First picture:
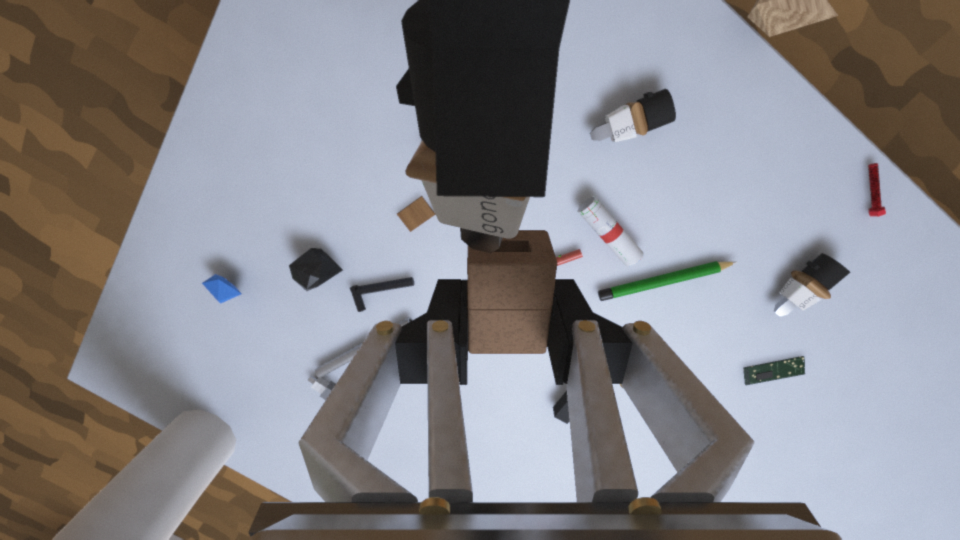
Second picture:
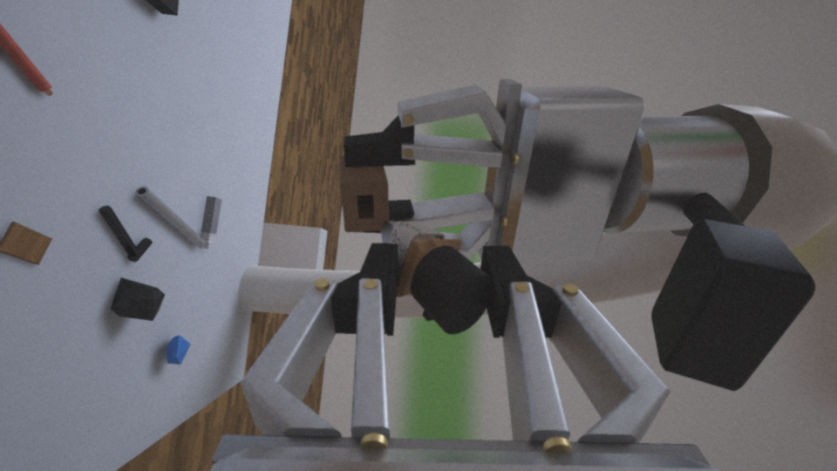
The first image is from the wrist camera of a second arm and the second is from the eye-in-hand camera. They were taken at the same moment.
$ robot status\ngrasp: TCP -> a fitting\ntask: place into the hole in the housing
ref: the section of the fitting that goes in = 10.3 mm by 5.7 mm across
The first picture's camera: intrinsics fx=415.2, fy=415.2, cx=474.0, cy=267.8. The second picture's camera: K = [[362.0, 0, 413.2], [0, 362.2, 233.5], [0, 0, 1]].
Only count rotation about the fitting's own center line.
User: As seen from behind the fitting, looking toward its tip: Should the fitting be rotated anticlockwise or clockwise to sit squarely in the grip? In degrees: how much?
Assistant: Anticlockwise, 18°

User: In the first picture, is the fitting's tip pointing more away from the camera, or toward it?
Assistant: Away
